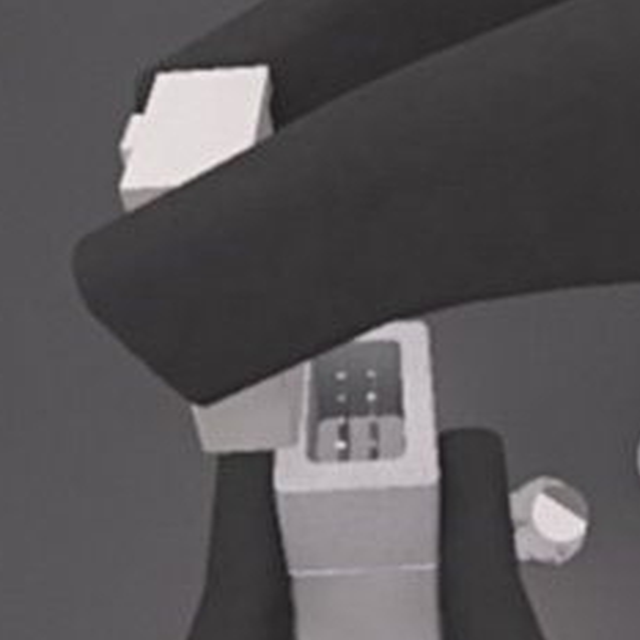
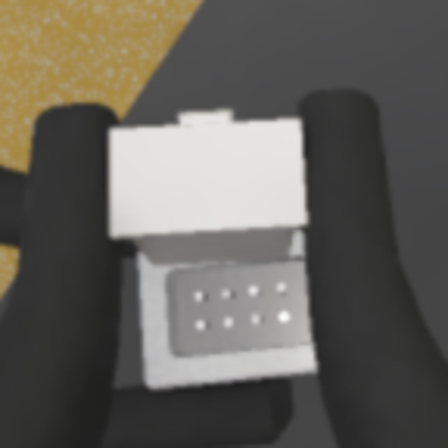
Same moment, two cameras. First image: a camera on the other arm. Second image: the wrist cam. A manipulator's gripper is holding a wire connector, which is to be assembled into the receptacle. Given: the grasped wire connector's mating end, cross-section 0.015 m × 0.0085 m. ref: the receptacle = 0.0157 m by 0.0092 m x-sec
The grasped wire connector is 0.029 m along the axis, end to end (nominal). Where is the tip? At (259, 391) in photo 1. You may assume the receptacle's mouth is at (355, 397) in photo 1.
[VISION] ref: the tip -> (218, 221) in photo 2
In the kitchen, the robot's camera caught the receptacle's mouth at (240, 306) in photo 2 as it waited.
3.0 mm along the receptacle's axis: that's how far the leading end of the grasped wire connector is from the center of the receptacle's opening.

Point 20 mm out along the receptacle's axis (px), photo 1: (342, 235)
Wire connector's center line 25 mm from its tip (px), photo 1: (208, 167)
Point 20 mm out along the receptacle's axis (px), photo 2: (229, 303)
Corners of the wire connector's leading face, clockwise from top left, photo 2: (147, 185), (287, 177), (291, 258), (148, 267)
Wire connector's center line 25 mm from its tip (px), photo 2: (209, 184)
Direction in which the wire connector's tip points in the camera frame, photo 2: [-0.04, 0.36, 0.93]
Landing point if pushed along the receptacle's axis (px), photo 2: (220, 223)
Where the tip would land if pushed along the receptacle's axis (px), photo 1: (263, 413)
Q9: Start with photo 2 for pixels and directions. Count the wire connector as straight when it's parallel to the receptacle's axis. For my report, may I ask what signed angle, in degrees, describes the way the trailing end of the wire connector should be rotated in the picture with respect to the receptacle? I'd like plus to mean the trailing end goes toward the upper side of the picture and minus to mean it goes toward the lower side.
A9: -3.1°
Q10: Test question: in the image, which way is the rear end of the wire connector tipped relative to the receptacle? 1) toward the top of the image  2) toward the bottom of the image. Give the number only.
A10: 1
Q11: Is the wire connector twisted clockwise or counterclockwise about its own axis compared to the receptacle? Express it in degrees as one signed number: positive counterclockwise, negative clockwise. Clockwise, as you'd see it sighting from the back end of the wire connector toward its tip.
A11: -2.0
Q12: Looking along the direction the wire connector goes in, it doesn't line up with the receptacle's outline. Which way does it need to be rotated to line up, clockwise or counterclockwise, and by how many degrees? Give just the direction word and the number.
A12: counterclockwise 2.0
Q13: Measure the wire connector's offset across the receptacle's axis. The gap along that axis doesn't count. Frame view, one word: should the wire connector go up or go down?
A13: down
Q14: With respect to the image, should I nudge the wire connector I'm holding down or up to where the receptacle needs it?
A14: down
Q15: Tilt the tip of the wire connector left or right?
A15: Right
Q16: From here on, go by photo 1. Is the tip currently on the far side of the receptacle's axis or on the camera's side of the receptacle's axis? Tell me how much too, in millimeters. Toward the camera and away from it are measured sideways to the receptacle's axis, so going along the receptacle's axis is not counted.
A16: Camera's side, 0.4 mm
